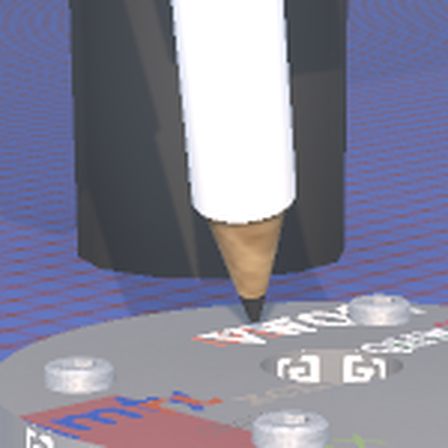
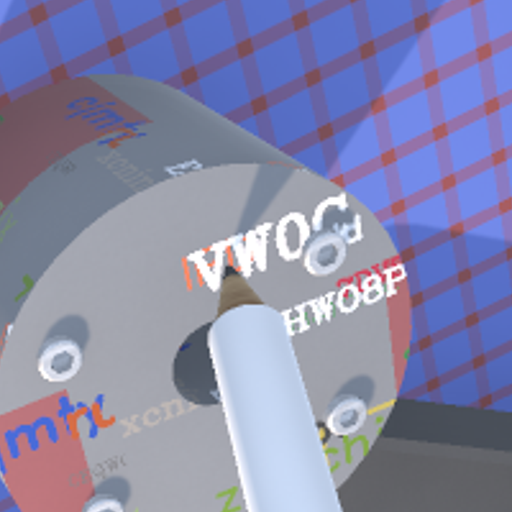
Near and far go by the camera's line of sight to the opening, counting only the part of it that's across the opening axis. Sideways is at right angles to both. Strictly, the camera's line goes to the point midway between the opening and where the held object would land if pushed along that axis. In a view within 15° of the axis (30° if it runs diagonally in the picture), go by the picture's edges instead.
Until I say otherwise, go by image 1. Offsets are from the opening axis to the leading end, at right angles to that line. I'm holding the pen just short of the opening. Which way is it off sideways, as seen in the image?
Left.
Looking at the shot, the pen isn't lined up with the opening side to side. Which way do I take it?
Right
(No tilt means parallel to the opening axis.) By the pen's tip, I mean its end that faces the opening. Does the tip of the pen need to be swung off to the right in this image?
No.
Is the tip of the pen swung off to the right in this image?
Yes.
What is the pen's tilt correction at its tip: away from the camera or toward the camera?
The tip needs 20.6° toward the camera.
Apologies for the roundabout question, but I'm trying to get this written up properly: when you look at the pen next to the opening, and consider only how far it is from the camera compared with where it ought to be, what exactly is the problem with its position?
It's too far from the camera
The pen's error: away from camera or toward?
Away from the camera.
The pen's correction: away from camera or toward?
Toward the camera.
